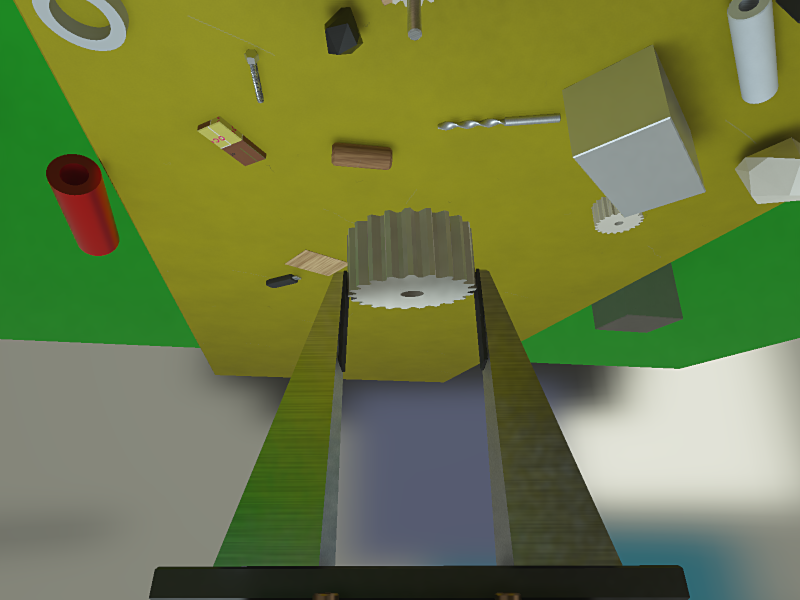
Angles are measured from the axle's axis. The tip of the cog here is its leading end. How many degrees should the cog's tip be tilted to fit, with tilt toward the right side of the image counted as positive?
1.6°

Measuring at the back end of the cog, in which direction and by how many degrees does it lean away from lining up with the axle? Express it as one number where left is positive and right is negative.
-1.6°

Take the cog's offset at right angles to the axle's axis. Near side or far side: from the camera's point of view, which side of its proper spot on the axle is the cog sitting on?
Near side

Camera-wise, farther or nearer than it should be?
Nearer

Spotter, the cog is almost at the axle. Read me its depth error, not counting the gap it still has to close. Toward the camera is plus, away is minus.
+2 mm

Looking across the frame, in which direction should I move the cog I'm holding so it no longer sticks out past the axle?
To the right.

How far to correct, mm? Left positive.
-4 mm

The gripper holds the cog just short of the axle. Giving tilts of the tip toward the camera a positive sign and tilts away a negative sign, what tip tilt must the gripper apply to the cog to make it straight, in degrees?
-5.2°
